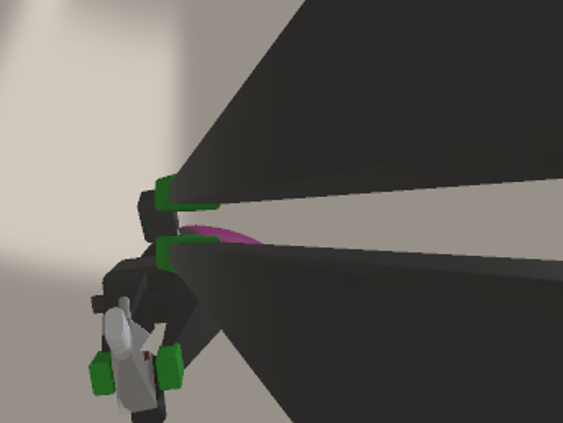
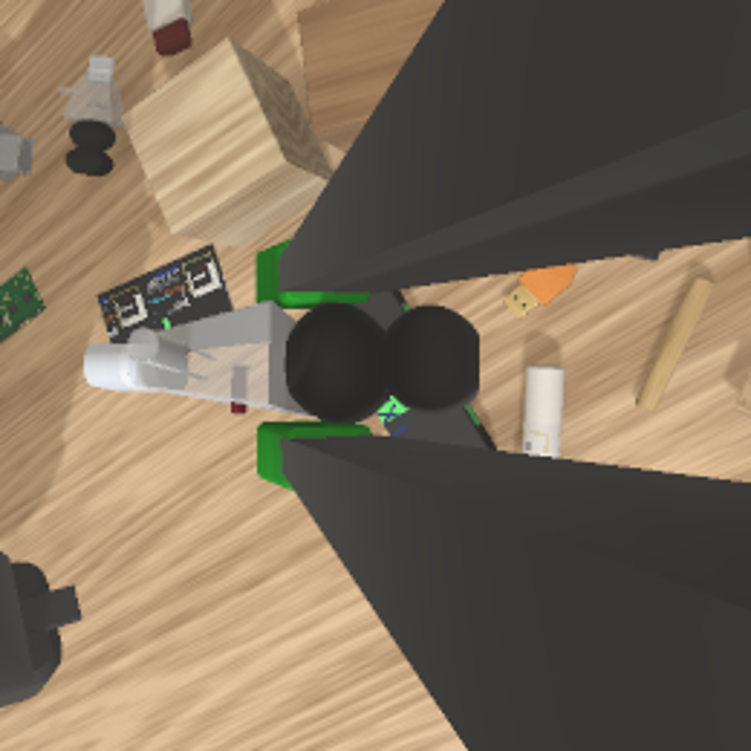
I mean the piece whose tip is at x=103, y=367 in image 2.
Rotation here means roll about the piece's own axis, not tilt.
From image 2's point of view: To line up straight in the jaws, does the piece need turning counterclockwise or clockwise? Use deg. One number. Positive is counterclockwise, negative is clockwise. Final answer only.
7

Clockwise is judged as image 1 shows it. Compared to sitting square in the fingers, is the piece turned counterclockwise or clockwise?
counterclockwise

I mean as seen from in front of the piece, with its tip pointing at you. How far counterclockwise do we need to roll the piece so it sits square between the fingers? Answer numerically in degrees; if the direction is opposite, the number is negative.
-7

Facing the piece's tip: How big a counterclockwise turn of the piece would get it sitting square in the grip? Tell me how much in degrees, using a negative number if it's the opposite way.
-7
